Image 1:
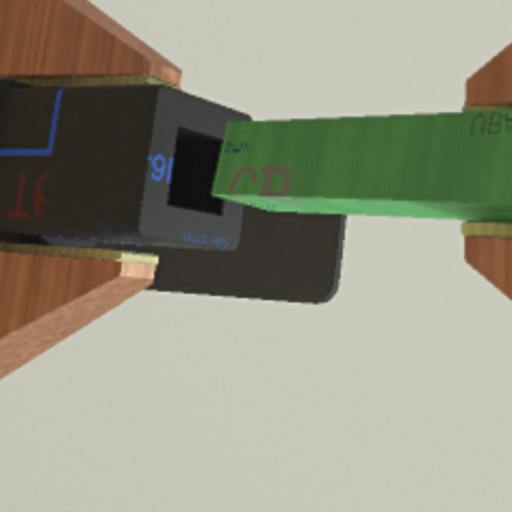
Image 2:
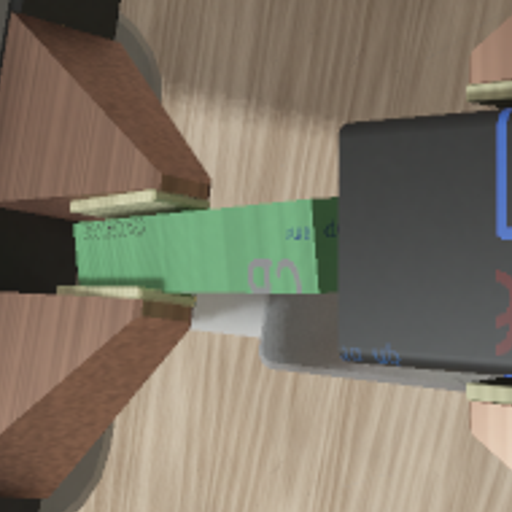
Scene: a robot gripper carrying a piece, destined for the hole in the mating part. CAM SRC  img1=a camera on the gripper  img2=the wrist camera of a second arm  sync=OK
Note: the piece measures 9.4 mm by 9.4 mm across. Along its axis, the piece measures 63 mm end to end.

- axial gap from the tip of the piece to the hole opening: 11.7 mm
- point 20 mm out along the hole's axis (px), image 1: x=322, y=174
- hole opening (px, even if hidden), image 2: x=414, y=242
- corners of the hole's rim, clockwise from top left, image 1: x=178, y=125, x=231, y=141, x=221, y=214, x=167, y=204
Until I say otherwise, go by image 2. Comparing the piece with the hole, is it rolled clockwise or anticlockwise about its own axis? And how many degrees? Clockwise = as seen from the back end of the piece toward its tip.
clockwise, 4.6°
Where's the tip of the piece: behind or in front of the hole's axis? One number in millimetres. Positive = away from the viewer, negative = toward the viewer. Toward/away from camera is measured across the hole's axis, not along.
4.4
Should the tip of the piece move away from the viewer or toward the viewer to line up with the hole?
toward
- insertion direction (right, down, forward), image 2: [0.80, 0.00, -0.60]
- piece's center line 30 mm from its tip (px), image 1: x=426, y=168
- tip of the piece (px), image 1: x=248, y=167
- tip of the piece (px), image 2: x=354, y=242
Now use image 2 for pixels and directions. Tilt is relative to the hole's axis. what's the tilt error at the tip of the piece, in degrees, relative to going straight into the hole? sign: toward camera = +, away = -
+12.4°
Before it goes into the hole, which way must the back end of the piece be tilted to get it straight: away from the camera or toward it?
The back end must be tilted 12.4° toward the camera.
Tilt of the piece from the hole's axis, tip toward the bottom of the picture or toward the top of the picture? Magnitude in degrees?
up, 1.5°
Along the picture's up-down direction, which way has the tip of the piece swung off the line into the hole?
Upward
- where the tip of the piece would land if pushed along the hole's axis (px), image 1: x=178, y=166
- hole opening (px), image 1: x=201, y=171
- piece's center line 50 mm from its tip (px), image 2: x=146, y=252
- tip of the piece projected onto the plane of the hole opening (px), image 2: x=444, y=242
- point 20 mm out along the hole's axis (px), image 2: x=265, y=242
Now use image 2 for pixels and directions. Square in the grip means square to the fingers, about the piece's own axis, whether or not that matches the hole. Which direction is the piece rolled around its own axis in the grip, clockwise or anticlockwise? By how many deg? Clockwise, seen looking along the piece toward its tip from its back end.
clockwise, 14.4°
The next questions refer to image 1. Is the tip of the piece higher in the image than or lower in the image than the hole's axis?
higher
